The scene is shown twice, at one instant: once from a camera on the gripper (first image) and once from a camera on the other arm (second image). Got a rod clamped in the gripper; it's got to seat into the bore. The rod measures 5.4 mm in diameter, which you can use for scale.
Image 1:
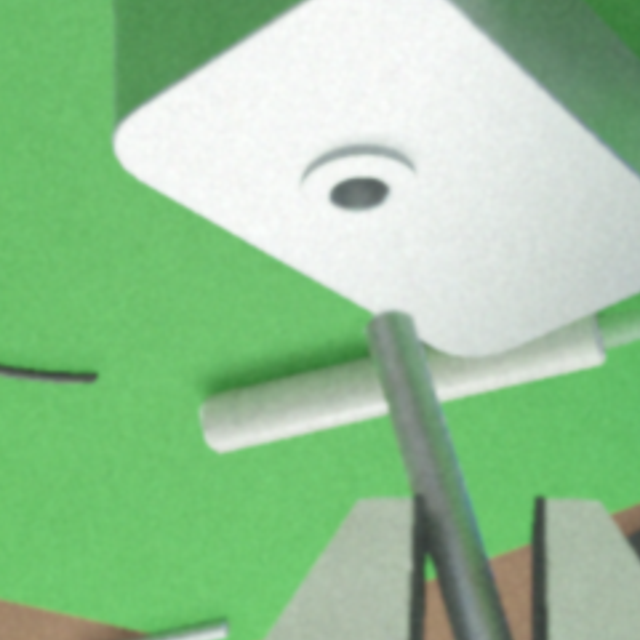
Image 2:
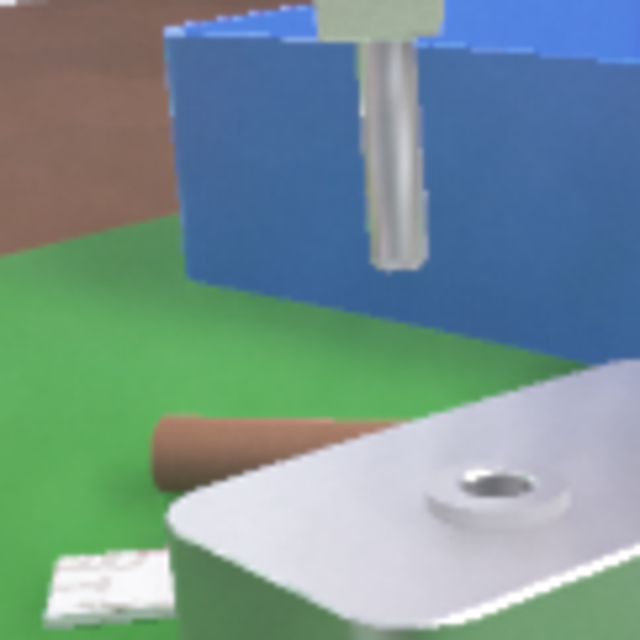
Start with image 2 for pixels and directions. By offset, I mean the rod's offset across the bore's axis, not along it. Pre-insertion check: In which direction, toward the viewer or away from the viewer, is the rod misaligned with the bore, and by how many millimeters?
Away from the viewer, 0.7 mm
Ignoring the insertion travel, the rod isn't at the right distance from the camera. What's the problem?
It's too far from the camera.
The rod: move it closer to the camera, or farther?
Closer
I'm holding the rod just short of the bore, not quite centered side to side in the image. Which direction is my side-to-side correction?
Rightward.
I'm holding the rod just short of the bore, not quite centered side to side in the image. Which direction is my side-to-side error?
Leftward.
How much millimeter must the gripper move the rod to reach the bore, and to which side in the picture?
8.3 mm to the right
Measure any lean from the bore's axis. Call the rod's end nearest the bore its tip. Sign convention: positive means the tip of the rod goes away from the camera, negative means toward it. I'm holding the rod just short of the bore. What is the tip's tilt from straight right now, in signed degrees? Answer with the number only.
-9
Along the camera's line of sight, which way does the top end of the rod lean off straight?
Away from the camera
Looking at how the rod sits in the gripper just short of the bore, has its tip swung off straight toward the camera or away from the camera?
Its tip has swung 9° toward the camera.
